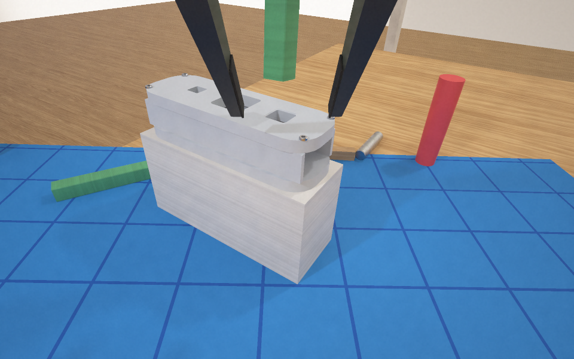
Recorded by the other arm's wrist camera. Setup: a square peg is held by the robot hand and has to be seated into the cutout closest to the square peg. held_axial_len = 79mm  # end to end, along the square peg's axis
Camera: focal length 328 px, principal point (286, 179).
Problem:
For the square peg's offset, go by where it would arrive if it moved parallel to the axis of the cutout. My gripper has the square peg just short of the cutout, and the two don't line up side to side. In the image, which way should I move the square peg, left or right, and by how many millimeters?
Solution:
Right, 1 mm
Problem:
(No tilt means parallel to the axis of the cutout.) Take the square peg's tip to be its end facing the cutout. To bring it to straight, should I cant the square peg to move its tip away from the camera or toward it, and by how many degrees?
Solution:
Tip away from the camera, 9°
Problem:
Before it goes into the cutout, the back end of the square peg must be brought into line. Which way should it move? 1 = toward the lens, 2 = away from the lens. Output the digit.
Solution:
1
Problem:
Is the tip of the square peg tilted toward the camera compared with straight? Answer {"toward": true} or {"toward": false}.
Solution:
{"toward": true}
